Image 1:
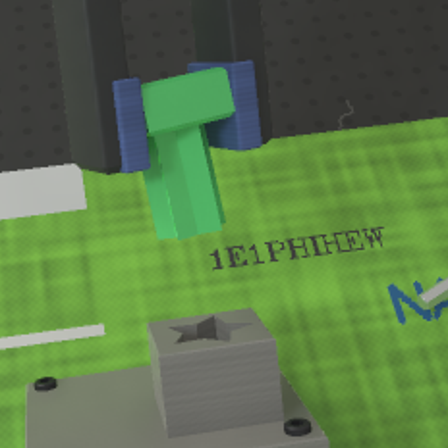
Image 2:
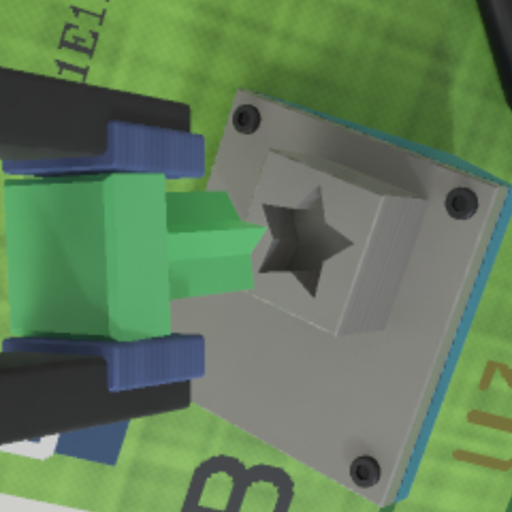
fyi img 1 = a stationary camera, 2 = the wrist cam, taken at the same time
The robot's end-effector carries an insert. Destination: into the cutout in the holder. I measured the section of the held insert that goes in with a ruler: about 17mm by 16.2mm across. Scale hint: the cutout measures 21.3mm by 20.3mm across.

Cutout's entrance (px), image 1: (207, 330)
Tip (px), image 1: (194, 232)
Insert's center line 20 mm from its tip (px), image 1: (175, 150)
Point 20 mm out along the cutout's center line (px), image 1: (198, 249)
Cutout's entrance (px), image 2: (301, 240)
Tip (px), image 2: (228, 244)
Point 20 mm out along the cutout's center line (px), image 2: (241, 239)
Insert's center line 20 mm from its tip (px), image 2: (141, 251)
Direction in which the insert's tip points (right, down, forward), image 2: [0.59, -0.06, 0.80]
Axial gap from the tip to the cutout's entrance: 25 mm
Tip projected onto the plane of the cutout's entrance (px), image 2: (303, 245)
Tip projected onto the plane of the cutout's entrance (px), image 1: (205, 331)
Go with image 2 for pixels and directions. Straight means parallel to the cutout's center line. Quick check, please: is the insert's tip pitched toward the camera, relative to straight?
Yes
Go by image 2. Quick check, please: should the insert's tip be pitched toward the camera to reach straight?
No
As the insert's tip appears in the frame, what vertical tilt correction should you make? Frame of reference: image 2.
Tip tilted down
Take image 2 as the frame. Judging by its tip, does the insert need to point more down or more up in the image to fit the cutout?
down
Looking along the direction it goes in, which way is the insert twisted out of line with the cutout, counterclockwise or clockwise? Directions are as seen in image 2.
It's twisted 21.3° counterclockwise out of line.
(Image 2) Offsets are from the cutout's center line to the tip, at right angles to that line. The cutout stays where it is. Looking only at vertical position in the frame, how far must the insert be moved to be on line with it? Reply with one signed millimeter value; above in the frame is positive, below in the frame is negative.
+1 mm
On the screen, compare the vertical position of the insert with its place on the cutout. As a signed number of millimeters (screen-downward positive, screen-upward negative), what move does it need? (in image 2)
-1 mm
